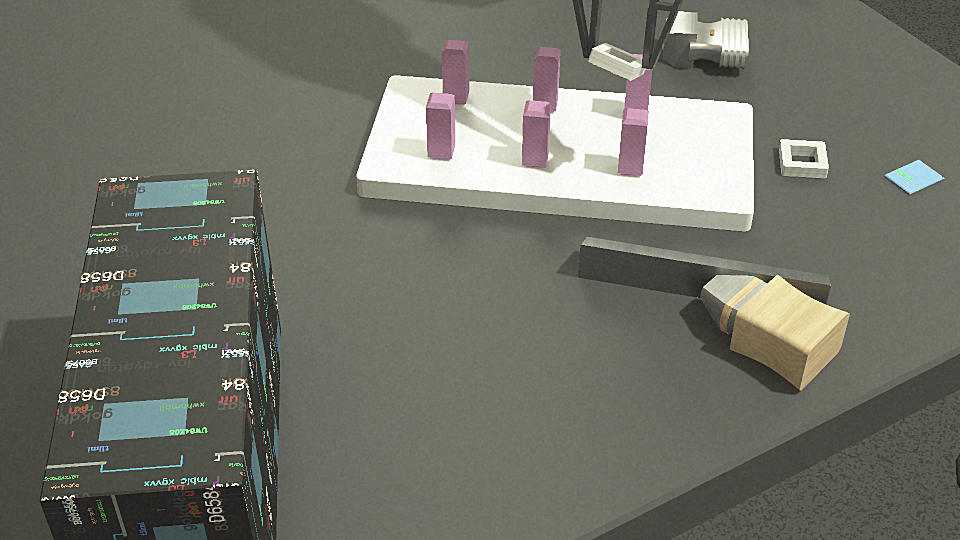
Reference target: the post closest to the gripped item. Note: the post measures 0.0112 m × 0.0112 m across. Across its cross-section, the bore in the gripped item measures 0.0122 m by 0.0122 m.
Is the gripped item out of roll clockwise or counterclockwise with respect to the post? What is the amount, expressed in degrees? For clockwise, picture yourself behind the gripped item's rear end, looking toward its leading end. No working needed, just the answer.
Clockwise, 18°
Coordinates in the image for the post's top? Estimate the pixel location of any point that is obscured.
[635, 114]
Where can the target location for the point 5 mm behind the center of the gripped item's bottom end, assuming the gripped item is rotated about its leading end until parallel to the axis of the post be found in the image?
[616, 58]
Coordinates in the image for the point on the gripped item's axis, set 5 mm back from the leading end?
[619, 57]
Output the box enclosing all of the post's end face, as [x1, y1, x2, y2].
[626, 108, 644, 119]
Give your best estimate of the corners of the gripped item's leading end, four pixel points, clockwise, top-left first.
[586, 61], [600, 55], [643, 74], [631, 81]
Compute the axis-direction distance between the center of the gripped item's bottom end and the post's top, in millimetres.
25 mm
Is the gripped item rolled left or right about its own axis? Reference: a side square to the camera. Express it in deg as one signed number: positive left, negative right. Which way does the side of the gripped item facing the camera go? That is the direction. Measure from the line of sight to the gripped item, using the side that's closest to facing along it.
12
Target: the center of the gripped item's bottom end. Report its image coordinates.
[615, 68]
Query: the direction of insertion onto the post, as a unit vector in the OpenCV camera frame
[0.00, 0.74, 0.68]
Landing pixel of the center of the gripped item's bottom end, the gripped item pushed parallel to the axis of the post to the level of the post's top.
[611, 115]
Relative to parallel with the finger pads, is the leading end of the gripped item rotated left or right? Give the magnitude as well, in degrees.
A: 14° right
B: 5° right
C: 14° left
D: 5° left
C
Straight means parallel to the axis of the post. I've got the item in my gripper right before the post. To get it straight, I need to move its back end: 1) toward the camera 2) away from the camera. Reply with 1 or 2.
1
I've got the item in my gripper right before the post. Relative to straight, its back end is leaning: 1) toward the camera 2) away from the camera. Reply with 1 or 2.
2
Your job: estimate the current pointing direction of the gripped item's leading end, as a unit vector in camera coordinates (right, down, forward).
[-0.32, 0.86, 0.40]
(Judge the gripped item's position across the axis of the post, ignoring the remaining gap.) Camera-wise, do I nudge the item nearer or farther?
farther
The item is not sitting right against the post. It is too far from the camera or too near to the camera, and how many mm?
Too near to the camera, by 3 mm.
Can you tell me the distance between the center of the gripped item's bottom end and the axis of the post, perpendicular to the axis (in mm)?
11 mm
